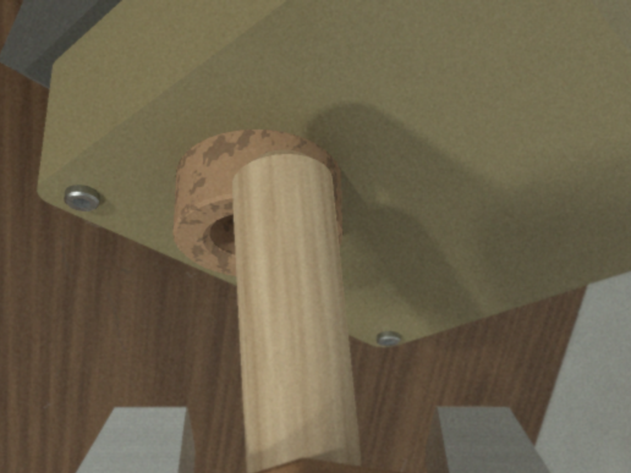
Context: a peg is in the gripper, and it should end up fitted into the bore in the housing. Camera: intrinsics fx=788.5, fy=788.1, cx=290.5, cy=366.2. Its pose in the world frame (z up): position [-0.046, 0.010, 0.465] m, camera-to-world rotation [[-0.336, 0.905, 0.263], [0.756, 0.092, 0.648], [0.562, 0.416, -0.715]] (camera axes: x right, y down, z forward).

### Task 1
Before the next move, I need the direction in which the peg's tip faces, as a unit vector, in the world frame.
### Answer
[-0.74, 0.08, -0.67]
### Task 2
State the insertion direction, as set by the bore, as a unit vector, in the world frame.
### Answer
[-0.76, 0.14, -0.64]
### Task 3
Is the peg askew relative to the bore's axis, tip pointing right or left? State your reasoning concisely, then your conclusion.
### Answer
Tip at [281, 169]
30 mm back along its center line: [301, 435]
If it were straight, that would be at [280, 435]
The difference has a component of 20.5 px right
At about 10.4 px/mm, that's 20.5 / 10.4 = 2.0 mm
Its tail end leans asin(2.0 / 30) = 4° that way, so its tip points left
=> Left
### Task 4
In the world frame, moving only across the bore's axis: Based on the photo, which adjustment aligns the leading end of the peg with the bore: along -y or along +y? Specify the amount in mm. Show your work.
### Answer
Move right ≈ -2.7 mm, along [-0.32, 0.78, 0.54]
Move farther from the camera ≈ 18.9 mm, along [0.57, 0.62, -0.54]
y: -2.7 × 0.78 + 18.9 × 0.62 = 9.6 mm
=> +y, 9.6 mm
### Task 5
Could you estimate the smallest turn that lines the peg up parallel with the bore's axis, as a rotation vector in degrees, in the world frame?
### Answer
[2, 2, -2]
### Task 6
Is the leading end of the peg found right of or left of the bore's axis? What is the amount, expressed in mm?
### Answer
Right, 2.7 mm
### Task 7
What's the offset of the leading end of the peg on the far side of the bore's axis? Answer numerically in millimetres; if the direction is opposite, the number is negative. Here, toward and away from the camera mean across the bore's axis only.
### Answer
-18.9
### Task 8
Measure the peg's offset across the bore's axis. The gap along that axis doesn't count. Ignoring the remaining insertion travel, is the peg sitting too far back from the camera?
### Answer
No.
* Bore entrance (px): [258, 241]
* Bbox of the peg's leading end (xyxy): [248, 149, 313, 187]
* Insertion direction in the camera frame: [0.00, -0.94, 0.35]
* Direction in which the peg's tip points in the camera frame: [-0.07, -0.94, 0.34]
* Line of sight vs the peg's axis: 56 deg
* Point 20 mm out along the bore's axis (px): [256, 384]
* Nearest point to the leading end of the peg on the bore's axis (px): [258, 252]
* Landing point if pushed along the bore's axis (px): [281, 156]
